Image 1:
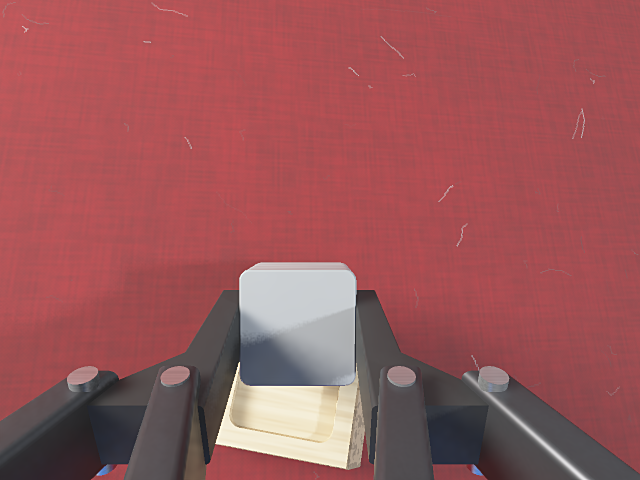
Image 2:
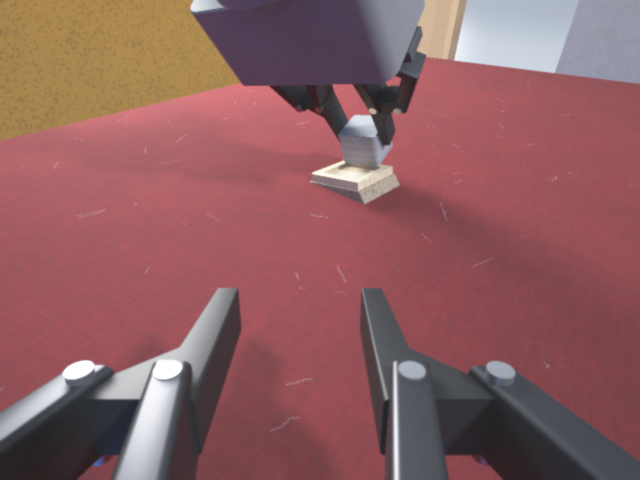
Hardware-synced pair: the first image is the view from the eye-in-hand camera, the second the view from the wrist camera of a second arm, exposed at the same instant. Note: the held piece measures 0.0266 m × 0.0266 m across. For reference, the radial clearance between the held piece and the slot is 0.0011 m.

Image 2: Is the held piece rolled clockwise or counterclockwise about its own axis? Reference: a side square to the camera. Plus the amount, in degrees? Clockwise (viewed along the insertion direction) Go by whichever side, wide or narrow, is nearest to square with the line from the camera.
Clockwise, 29 degrees
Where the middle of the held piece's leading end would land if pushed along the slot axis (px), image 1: [301, 312]

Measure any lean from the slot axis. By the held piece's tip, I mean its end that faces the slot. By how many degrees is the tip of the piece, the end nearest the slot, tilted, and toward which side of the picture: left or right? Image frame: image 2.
8° to the right
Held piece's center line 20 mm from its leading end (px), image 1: [298, 326]
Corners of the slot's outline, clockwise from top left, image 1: [249, 319], [347, 337], [330, 445], [226, 425]

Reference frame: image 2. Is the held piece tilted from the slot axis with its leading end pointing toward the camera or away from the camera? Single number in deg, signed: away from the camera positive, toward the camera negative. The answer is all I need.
17

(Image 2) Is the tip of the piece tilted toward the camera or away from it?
away
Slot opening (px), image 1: [288, 379]
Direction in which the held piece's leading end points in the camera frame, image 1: [-0.01, -0.03, 1.00]

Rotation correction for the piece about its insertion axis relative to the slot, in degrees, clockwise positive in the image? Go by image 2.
+10

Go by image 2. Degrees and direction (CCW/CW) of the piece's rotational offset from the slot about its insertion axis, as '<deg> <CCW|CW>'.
10 CCW
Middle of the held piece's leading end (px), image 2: [368, 153]

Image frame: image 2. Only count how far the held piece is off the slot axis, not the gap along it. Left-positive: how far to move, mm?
11.5 mm
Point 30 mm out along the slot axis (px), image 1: [279, 383]

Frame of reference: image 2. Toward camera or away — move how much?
15.1 mm toward the camera.
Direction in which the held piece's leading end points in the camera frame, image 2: [0.23, 0.71, 0.66]
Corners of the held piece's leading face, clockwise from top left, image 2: [359, 142], [393, 144], [378, 166], [343, 163]
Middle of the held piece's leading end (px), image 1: [301, 310]
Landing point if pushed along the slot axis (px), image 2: [368, 162]
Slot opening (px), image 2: [351, 169]
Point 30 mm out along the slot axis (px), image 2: [350, 124]
